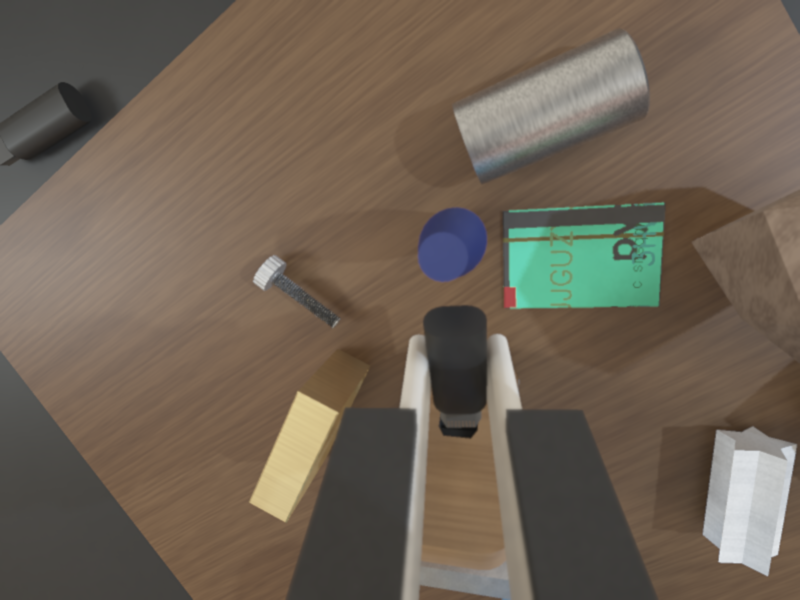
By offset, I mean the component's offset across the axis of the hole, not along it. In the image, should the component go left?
Yes

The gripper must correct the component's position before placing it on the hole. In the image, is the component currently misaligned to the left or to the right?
To the right

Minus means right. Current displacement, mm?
-0.9 mm

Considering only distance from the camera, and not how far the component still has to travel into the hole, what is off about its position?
It is too close to the camera

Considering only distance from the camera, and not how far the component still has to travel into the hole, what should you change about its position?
Move it farther from the camera

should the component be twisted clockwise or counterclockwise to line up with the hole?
clockwise

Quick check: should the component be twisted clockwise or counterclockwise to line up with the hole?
clockwise

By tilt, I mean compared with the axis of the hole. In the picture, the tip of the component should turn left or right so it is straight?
left

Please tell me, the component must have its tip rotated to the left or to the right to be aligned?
To the left.
